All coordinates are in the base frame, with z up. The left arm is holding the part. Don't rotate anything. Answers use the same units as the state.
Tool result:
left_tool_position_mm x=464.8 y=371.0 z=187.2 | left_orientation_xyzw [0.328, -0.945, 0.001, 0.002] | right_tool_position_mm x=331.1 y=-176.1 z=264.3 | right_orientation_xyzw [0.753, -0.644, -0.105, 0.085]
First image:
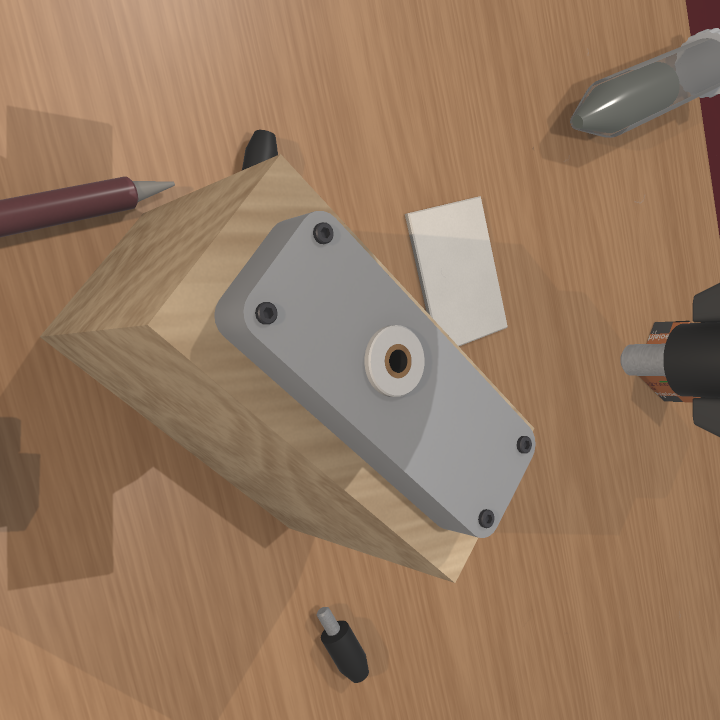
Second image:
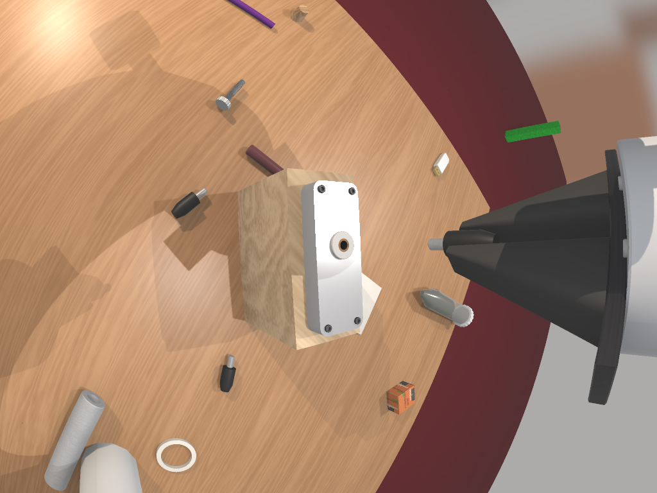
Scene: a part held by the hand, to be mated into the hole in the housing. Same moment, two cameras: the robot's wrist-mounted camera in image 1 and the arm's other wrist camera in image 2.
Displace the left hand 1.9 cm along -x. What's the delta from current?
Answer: x=-19.0 y=0.0 z=0.0

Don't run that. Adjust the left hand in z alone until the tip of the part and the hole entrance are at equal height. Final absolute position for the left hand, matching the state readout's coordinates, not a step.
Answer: x=464.8 y=371.0 z=122.8
